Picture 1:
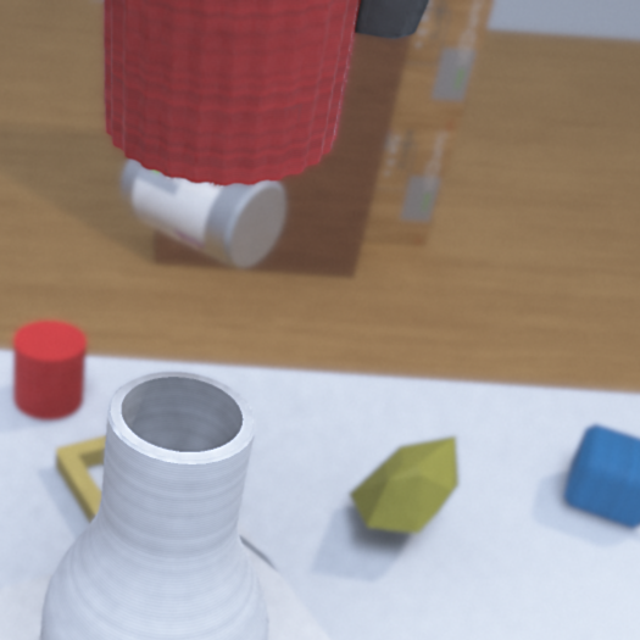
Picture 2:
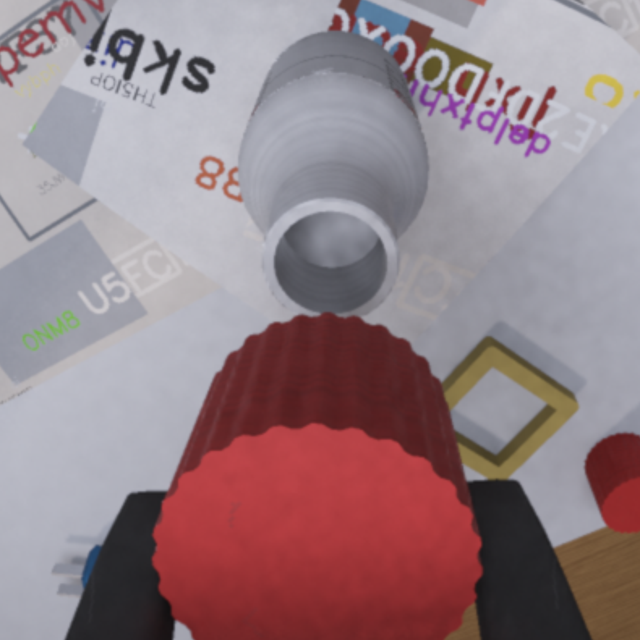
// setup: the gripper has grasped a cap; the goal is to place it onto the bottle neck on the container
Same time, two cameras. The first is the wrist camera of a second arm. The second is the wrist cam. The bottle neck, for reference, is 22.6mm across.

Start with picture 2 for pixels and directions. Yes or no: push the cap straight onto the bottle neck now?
No. Swing the cap's tail end 10° farther from the camera, pivoting on its leading end. Then guide it straight on.

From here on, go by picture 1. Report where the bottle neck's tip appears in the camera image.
[181, 412]

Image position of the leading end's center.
[219, 121]

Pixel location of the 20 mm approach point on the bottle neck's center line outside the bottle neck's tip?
[196, 299]

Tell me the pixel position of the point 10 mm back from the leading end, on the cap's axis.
[226, 44]

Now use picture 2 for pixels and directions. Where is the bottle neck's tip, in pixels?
[330, 264]

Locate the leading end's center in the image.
[326, 428]

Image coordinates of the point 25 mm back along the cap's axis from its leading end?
[317, 546]

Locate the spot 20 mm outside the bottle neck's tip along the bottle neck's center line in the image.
[329, 323]

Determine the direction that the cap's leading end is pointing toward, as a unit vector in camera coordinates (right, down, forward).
[-0.03, -0.20, 0.98]

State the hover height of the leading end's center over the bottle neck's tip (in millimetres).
46 mm

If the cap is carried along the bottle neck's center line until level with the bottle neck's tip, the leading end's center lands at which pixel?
[330, 264]

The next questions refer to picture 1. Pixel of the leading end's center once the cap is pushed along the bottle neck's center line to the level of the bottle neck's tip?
[182, 412]

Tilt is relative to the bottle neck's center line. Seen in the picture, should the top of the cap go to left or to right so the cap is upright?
right

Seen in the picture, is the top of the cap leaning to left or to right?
left
